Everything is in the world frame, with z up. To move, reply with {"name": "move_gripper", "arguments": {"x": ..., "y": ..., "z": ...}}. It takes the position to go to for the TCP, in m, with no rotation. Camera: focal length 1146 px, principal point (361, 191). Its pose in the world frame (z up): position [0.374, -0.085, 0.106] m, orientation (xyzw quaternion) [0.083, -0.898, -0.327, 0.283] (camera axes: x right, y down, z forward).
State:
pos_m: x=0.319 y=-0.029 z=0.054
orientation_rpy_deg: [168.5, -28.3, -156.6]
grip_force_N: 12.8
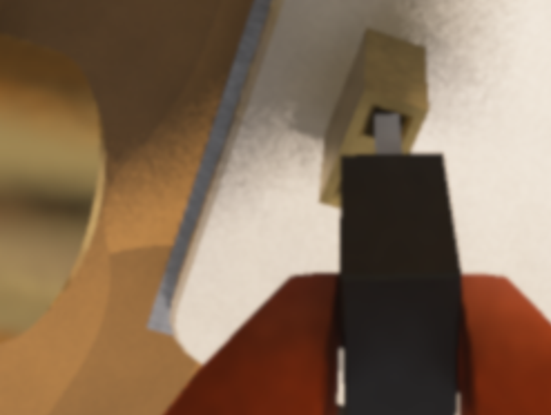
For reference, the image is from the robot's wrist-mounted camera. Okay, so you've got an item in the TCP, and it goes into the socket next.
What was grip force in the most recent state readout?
12.8 N
